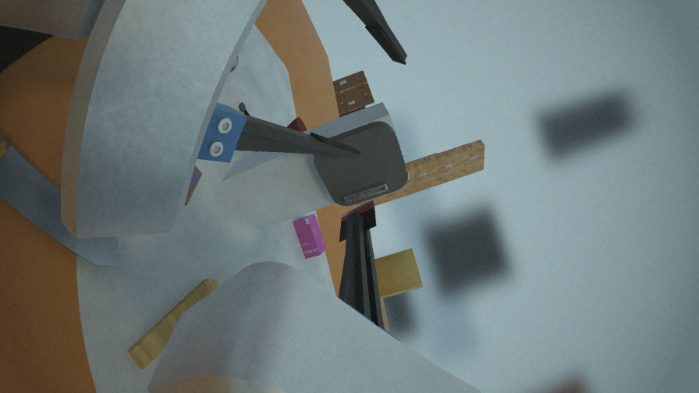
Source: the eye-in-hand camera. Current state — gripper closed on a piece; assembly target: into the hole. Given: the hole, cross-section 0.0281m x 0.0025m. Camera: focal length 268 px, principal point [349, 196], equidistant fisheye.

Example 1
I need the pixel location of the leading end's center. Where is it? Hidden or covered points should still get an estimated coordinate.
[357, 207]
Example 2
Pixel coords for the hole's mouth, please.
[366, 194]
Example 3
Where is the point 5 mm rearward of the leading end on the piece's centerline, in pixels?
[357, 211]
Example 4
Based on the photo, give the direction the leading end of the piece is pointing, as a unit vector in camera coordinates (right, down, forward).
[0.03, -0.49, 0.87]
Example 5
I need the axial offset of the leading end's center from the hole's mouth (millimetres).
0.3
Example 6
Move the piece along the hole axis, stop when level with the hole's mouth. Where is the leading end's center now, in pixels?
[357, 207]
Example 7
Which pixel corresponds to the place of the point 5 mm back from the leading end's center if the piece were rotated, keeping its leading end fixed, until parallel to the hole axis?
[358, 212]
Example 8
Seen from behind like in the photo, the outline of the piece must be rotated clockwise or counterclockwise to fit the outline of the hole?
clockwise
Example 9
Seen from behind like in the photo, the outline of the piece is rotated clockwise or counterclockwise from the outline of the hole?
counterclockwise
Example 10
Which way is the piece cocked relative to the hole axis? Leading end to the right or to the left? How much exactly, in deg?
3 degrees right
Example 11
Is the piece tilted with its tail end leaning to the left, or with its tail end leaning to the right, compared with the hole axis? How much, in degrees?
3 degrees left
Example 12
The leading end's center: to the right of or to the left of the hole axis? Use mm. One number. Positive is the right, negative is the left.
-7.3
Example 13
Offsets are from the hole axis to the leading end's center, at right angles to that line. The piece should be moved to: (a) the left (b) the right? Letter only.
b
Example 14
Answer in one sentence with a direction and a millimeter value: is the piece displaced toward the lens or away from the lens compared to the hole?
It is displaced 10.9 mm away from the lens.
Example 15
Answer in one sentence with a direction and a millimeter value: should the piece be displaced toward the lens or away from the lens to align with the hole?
It should be displaced 10.9 mm toward the lens.
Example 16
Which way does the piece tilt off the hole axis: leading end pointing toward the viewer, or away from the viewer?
Away
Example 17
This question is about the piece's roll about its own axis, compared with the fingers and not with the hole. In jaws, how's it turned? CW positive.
+9°
